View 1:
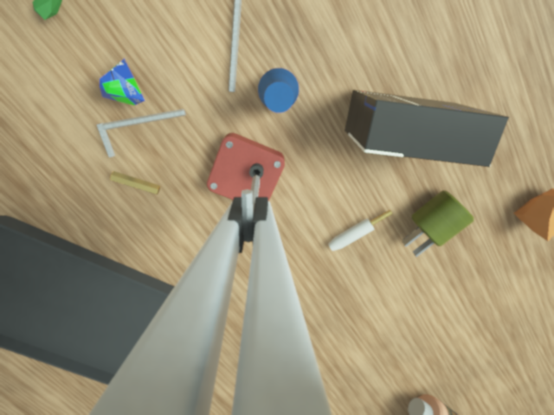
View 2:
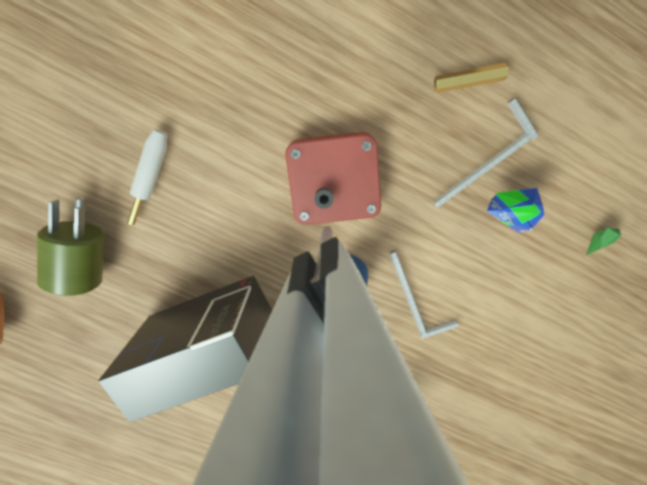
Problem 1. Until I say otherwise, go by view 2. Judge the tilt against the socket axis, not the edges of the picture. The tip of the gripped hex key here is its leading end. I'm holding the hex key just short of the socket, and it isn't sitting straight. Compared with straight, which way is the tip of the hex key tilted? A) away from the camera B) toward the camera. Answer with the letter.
A

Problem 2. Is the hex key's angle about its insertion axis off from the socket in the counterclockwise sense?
Yes.

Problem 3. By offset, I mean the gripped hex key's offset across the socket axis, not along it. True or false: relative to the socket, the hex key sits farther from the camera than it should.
True

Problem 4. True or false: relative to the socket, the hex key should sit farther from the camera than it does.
False

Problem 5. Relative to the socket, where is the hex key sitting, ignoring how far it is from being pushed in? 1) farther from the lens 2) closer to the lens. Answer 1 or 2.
1

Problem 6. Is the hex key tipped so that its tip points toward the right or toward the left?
Its tip points toward the right.

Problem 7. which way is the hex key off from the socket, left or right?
right
